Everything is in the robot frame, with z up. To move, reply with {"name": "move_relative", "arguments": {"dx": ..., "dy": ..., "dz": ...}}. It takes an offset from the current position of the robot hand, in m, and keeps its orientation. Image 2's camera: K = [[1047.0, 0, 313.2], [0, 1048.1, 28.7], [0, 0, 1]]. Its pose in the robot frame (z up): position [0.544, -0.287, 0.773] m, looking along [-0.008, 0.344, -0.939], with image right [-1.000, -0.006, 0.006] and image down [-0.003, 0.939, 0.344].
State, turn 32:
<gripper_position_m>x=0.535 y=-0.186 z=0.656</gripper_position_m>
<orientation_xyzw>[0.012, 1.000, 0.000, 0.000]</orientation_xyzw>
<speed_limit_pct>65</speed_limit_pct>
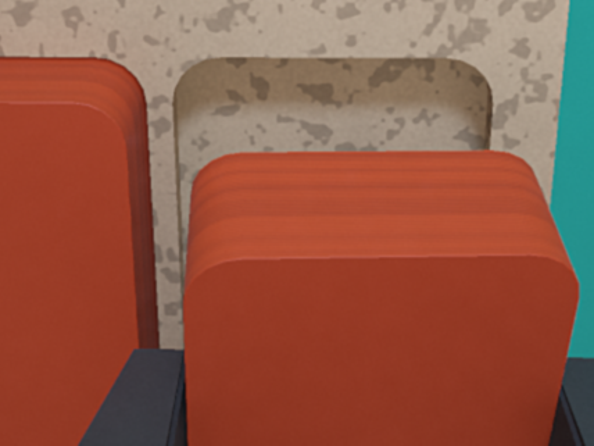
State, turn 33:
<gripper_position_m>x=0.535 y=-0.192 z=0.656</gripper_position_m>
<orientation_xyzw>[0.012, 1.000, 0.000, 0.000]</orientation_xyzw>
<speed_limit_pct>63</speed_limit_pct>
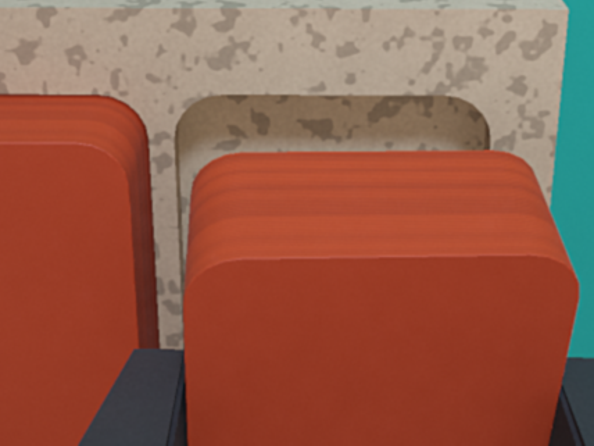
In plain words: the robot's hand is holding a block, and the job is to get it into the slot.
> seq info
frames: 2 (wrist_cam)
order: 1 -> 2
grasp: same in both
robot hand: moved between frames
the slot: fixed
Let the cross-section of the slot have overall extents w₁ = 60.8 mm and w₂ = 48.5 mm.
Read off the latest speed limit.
63%
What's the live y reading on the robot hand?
-0.192 m
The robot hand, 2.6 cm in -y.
{"name": "move_relative", "arguments": {"dx": 0.000, "dy": -0.026, "dz": 0.000}}
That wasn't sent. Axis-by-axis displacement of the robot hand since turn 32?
x=0.000 y=-0.006 z=0.000
